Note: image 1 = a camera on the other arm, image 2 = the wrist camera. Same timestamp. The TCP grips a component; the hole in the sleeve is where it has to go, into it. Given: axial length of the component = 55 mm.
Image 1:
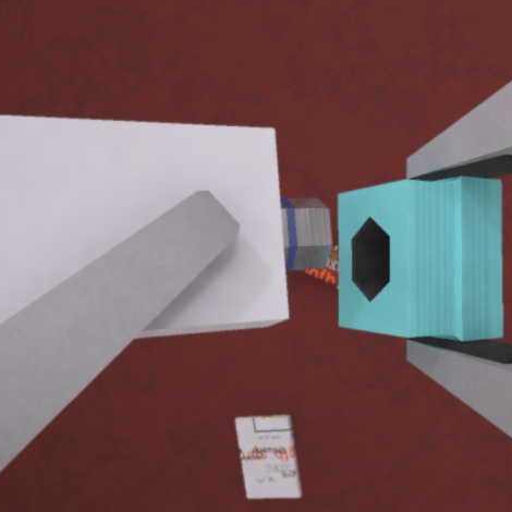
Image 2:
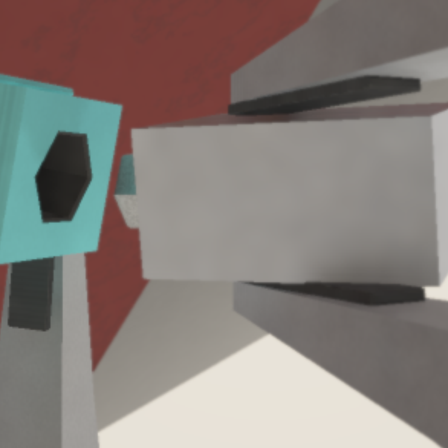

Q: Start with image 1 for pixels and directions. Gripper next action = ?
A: Tilt the component's back end 3 deg up in the image and 11 deg toward the camera, pivoting on its tip. Twist it 9 deg clockwise, as seen from its back end. Shift the component 5.2 mm down in the image. Then slide it straight in.
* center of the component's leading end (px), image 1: [323, 233]
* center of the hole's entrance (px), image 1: [369, 259]
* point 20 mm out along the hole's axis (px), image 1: [278, 259]
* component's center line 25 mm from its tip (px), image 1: [187, 236]
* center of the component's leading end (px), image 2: [134, 188]
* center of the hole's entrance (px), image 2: [65, 177]
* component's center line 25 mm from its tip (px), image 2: [269, 186]
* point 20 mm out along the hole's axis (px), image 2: [169, 199]
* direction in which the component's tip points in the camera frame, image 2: [-0.93, 0.03, 0.36]
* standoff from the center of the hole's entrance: 10.7 mm
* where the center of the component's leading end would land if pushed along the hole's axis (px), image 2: [81, 176]
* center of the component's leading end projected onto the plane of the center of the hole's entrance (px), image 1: [369, 234]
